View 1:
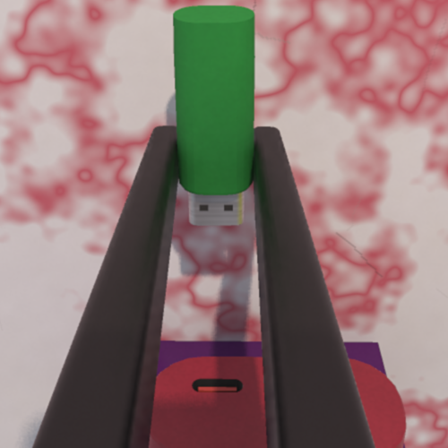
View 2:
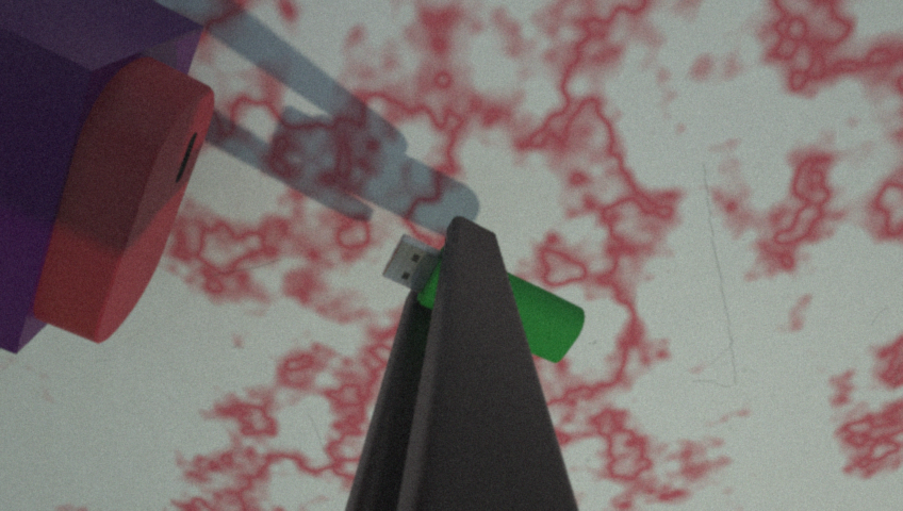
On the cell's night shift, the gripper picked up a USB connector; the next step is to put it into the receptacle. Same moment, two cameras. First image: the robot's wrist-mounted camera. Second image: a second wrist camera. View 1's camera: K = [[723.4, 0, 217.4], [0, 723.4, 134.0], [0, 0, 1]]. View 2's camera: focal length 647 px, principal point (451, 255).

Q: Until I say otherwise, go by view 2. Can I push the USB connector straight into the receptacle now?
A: Yes. It's lined up and straight, so push it straight in.
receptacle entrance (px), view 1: (217, 385)
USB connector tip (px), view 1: (216, 221)
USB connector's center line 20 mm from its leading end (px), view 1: (214, 102)
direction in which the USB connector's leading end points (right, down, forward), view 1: [0.01, 0.89, 0.46]
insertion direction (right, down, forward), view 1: [0.00, 0.89, 0.46]
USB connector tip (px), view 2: (392, 254)
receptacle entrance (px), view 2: (186, 157)
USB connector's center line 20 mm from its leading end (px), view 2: (501, 305)
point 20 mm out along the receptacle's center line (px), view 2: (310, 216)
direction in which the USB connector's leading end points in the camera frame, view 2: [-0.89, -0.42, -0.20]
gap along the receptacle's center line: 34.1 mm
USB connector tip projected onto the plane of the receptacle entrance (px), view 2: (186, 158)
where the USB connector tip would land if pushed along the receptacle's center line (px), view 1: (217, 385)
